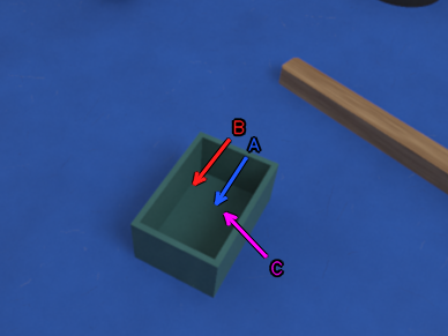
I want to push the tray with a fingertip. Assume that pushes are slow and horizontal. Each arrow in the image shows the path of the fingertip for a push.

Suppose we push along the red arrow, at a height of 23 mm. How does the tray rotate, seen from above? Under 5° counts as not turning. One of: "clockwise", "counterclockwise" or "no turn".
counterclockwise
